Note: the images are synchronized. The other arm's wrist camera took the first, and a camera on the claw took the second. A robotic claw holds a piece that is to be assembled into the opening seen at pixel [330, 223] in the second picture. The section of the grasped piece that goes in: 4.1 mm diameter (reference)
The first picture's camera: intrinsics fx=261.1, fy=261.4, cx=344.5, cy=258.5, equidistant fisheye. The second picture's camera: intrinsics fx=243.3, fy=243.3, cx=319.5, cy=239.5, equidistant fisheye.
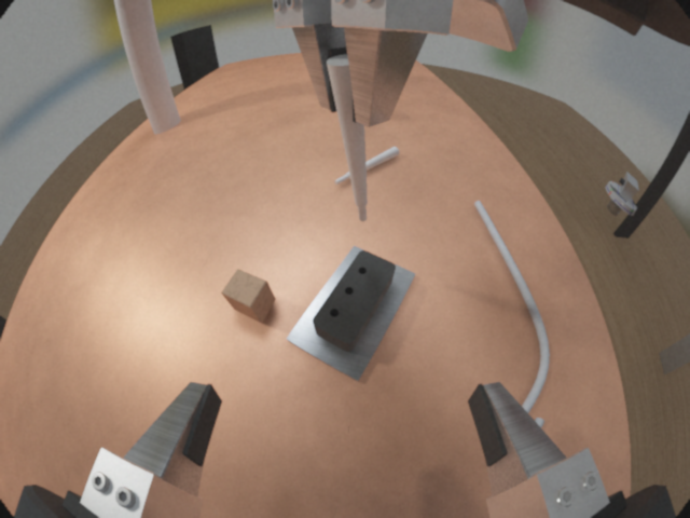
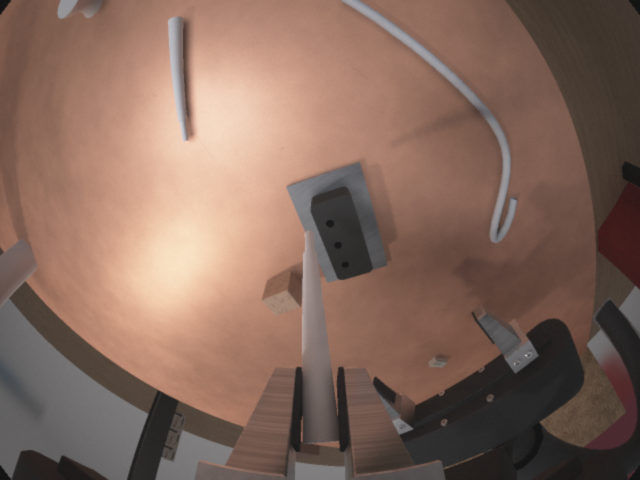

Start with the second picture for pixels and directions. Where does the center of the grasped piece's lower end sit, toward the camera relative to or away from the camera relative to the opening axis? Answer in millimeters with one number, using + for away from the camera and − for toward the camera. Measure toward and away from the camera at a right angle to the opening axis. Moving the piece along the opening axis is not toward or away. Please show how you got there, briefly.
The second picture: tip at (309, 233), opening at (330, 223)
The first picture: tip at (363, 218), opening at (362, 270)
Let g be the gap along the axis, d the offset away from the second picture's camera, and s the offset to the right in the second picture
s ≈ -10.6 mm
In the second picture it looks 3.7 mm out along the axis: 0.43 g + 0.9 d + 0.08 s = 3.7
In the first picture it looks 26.7 mm out along the axis: 0.56 g - 0.61 d - 0.57 s = 26.7
Solving: g = 27.9 mm, d = -8.3 mm
Answer: -8.3

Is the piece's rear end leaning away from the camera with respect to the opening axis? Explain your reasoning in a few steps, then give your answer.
If it were straight, the piece would be seen about 28° from end-on
It's seen about 39° from end-on
Its rear end leans 39 - 28 = 11° away from the camera, so its tip points toward the camera
Answer: Yes

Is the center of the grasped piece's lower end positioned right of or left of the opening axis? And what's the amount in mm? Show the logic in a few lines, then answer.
Tip at (309, 233), opening at (330, 223)
Gap along the axis ≈ 28.0 mm
Pushed straight in, it lands at (311, 210)
Its miss has a component of 18.9 px left
Scale that way ≈ 1.79 px/mm
Offset = 18.9 / 1.79 = 10.6 mm
Answer: Left, 10.6 mm

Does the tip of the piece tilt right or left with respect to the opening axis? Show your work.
Tip at (309, 233)
50 mm back along its center line: (314, 336)
If it were straight, that would be at (302, 317)
The difference has a component of 10.5 px right
At about 3.38 px/mm, that's 10.5 / 3.38 = 3.1 mm
Its rear end leans asin(3.1 / 50) = 4° that way, so its tip points left
Answer: Left
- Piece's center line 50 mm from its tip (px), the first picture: (354, 142)
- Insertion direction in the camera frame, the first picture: [0.01, 0.59, 0.81]
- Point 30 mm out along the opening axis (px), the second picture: (332, 251)
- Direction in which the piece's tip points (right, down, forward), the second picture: [-0.06, -0.65, 0.75]
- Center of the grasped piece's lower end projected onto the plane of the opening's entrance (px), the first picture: (360, 251)
